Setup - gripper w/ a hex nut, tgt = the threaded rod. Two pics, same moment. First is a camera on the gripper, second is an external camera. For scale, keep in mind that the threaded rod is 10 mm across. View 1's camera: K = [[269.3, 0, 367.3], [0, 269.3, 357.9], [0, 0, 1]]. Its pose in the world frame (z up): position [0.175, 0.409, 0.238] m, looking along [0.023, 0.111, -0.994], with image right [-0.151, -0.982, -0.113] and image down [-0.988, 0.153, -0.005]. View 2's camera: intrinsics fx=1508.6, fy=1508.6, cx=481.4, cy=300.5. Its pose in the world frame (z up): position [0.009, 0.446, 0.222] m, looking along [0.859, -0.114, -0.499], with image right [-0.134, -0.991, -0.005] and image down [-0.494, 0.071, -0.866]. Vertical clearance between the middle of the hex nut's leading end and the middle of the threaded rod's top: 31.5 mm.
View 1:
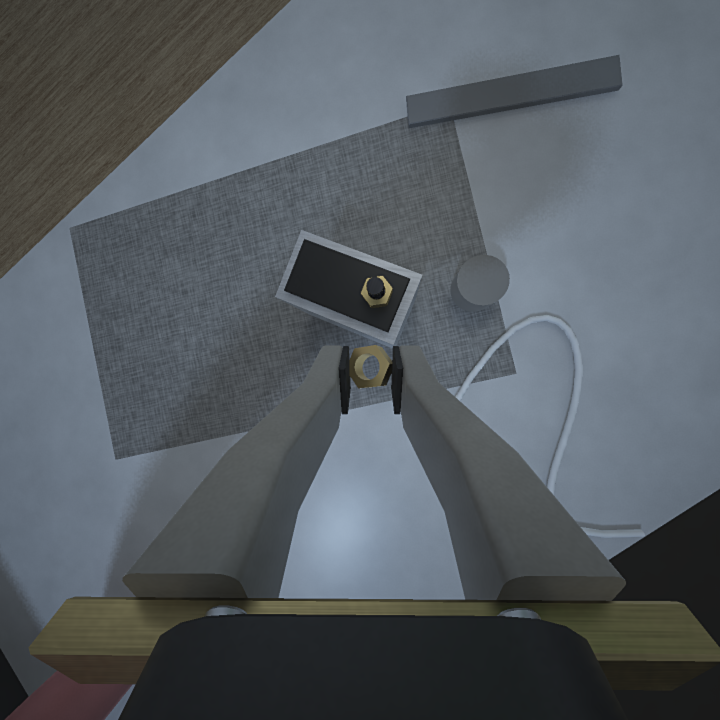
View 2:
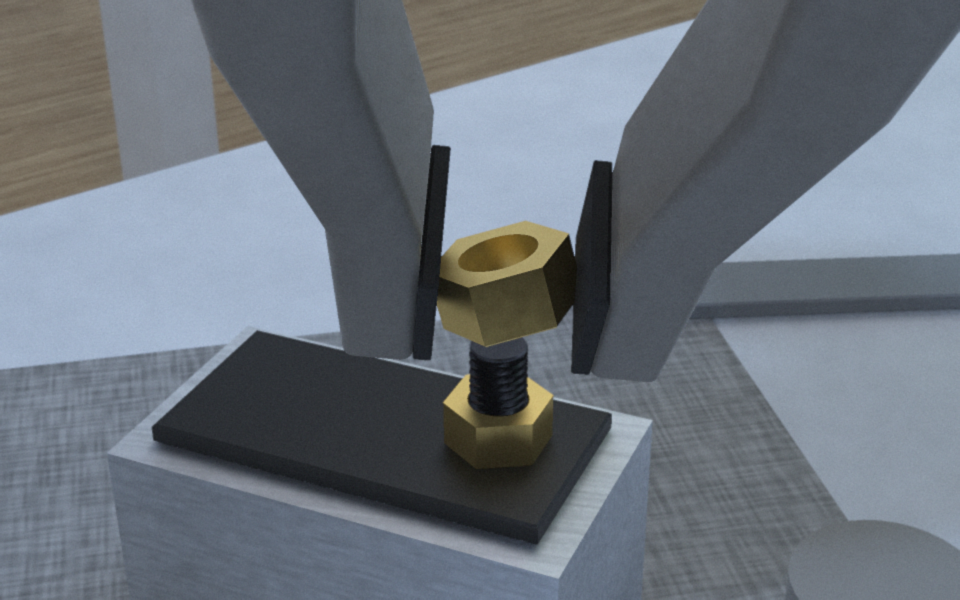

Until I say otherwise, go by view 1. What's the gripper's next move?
Tilt the hex nut's upper end 14° right and 4° toward the bottom of the picture, pivoting on its lower end. Shift the hex nut 2 mm left and 43 mm toward the top of the picture. Then push it straight on.

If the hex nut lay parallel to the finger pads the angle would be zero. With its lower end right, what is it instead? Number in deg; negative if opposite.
20
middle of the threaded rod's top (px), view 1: (374, 285)
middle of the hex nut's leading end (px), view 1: (374, 367)
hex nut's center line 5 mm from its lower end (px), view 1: (369, 367)
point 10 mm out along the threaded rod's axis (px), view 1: (373, 280)
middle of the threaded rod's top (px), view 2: (498, 344)
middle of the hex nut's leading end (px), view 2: (513, 311)
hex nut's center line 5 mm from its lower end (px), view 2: (504, 277)
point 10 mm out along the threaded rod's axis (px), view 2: (498, 291)
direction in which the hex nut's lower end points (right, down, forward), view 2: [0.24, 0.88, 0.41]
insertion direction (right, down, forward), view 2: [0.00, 0.87, 0.50]
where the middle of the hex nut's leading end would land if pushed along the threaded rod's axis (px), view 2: (512, 508)
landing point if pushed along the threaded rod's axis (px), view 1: (379, 366)
